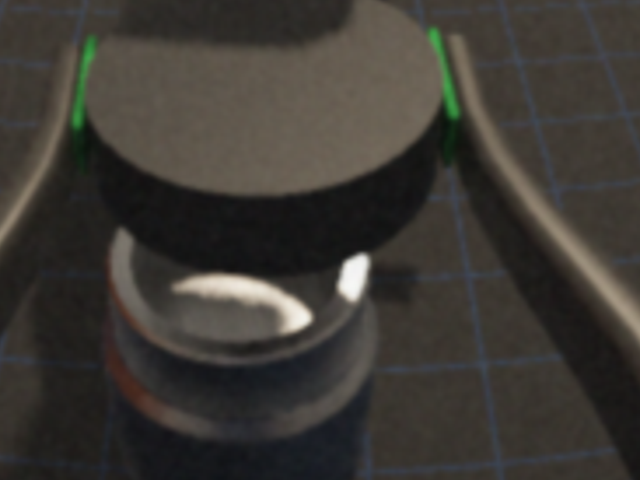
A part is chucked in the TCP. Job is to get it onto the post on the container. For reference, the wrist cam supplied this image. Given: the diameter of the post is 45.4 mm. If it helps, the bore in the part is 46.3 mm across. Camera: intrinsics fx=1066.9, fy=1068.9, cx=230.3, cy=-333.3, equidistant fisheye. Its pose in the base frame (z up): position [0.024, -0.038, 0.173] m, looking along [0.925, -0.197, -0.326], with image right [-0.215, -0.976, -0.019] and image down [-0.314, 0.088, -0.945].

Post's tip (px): [237, 256]
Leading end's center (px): [266, 156]
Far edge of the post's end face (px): [238, 169]
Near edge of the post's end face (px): [237, 356]
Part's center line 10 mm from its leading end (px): [264, 106]
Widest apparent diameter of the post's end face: 253 px
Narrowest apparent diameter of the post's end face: 186 px
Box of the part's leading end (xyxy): [96, 58, 437, 279]
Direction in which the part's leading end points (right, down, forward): [0.04, 0.96, 0.27]

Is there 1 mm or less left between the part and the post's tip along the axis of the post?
No
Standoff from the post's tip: 31.5 mm
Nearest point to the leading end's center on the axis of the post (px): [234, 130]
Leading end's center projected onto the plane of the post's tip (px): [266, 282]

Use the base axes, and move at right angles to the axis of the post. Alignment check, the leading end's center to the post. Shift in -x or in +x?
+x

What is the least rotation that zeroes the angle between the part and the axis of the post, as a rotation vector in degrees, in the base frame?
[1, -4, 0]

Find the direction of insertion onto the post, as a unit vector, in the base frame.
[0.00, 0.00, -1.00]

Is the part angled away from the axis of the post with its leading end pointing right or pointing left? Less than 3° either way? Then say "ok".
ok

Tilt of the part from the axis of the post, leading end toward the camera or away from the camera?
Toward

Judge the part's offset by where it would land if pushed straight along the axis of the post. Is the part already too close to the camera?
Yes

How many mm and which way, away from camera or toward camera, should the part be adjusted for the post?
6.0 mm away from the camera.

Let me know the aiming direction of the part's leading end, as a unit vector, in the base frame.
[-0.07, -0.01, -1.00]

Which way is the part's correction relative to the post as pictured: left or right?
Left

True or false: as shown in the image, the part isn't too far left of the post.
True
